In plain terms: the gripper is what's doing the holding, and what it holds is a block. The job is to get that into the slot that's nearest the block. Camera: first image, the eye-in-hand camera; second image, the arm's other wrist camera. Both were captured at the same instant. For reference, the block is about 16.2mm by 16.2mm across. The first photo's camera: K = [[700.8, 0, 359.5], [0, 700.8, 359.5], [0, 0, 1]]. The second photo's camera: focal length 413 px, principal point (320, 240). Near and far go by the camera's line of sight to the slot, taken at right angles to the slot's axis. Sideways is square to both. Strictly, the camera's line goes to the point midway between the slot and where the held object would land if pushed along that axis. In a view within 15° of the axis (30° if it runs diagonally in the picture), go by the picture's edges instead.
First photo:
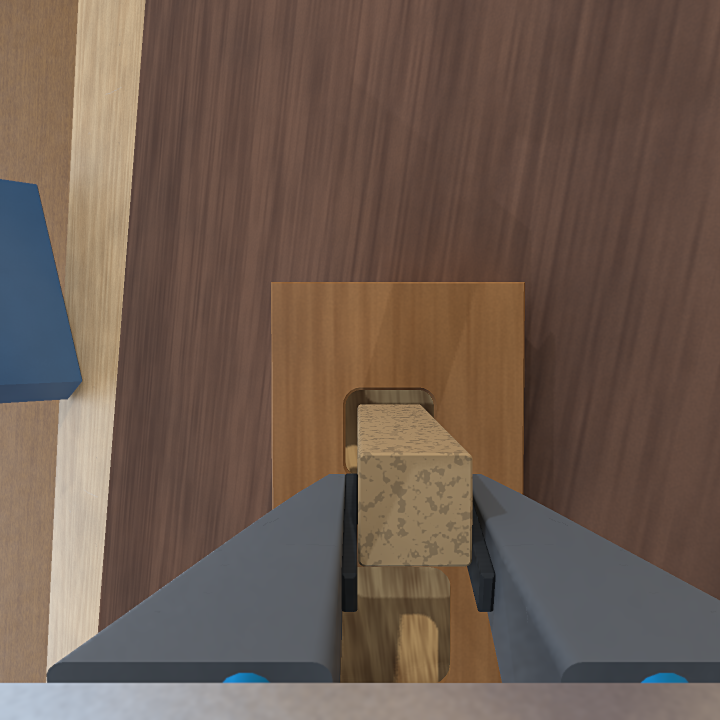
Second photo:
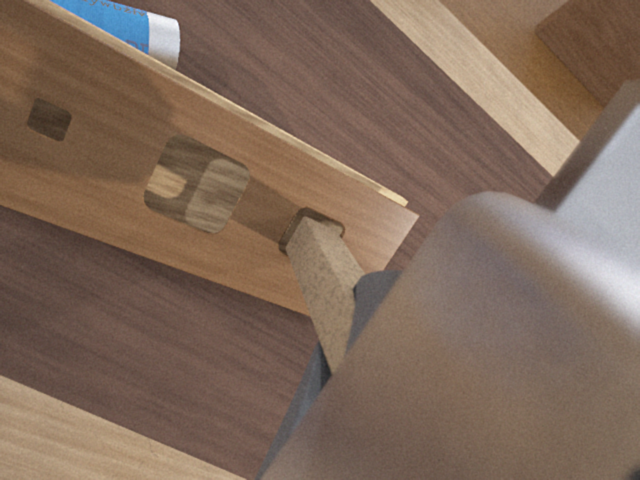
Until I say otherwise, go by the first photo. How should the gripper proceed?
It's lined up and straight, so push it straight in.
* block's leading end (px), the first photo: (389, 436)
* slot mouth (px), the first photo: (389, 434)
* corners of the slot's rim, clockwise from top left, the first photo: (345, 390), (434, 390), (433, 478), (345, 478)
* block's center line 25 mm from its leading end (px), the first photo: (395, 452)
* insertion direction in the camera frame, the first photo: [0.00, -0.03, 1.00]
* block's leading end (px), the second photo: (311, 239)
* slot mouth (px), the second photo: (311, 239)
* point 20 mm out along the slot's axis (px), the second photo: (323, 261)
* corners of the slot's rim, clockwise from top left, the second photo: (301, 205), (347, 227), (320, 270), (275, 251)
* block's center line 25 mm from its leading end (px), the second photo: (326, 269)
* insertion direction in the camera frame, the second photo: [-0.23, -0.42, 0.88]
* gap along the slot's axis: 0.0011 m
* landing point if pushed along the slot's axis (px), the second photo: (310, 238)
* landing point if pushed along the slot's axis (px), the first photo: (389, 436)
